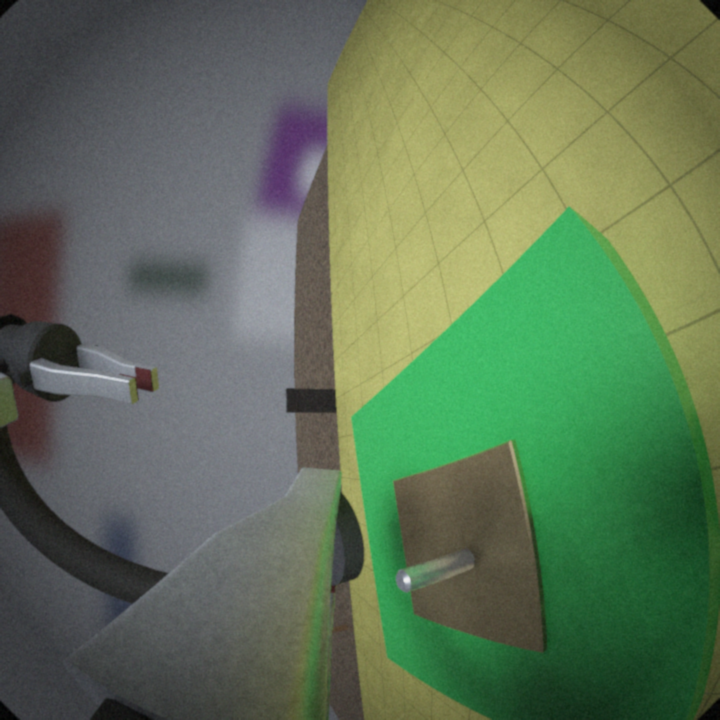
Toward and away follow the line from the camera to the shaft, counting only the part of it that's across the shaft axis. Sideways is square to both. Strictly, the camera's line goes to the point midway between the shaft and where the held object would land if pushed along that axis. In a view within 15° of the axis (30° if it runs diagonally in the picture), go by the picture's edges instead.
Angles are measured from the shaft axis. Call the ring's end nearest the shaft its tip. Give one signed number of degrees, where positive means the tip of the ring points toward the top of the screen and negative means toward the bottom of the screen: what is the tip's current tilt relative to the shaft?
5
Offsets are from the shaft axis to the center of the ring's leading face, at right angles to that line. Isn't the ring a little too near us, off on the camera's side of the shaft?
No
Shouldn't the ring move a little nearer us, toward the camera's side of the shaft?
Yes
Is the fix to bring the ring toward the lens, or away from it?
Toward the lens, 22 mm.
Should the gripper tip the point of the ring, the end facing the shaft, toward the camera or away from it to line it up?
Toward the camera
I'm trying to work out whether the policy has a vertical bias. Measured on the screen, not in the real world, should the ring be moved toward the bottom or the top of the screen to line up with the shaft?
Bottom
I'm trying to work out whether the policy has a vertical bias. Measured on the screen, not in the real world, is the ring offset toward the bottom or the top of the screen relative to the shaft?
Top
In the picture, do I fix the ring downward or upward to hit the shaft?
Fix it downward in the picture.
